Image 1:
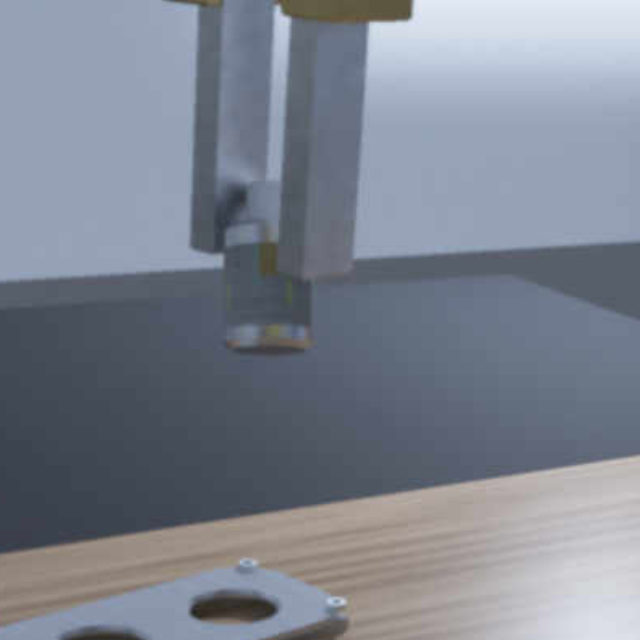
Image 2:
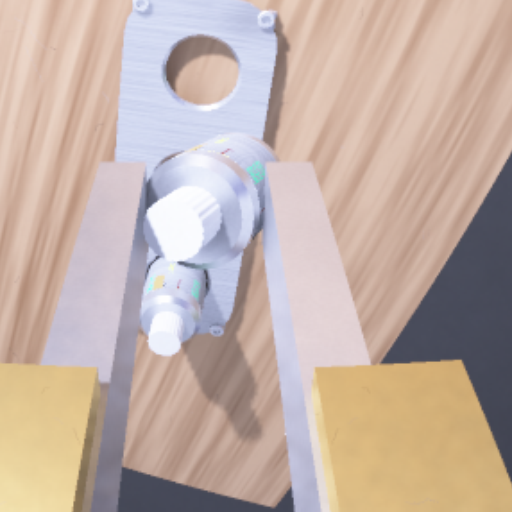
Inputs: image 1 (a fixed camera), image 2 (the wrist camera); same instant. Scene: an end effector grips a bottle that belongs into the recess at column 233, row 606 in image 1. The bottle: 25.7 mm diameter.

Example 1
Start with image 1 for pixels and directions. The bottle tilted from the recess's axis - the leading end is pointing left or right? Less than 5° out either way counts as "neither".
neither
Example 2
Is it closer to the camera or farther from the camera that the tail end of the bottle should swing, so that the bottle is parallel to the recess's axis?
Closer
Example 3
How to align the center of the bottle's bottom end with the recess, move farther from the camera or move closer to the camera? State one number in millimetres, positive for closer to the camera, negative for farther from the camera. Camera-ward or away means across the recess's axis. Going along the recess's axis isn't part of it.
-12.7
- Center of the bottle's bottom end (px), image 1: (268, 350)
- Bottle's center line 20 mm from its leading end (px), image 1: (268, 281)
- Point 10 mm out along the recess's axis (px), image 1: (232, 575)
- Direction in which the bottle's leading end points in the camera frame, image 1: [0.00, 1.00, -0.07]
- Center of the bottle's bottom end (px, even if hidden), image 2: (239, 180)
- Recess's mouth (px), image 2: (201, 73)
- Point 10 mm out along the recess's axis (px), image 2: (199, 82)
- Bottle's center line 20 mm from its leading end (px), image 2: (215, 197)
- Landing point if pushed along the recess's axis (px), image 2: (247, 75)
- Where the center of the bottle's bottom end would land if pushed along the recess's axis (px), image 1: (271, 621)
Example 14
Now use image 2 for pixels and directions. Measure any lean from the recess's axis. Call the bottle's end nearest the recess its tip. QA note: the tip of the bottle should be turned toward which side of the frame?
Left
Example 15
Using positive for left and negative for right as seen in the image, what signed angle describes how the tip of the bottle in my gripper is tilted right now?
-16°
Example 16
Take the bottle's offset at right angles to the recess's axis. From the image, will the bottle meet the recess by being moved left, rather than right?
Yes
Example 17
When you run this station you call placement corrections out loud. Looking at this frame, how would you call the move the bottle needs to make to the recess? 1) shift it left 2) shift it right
1
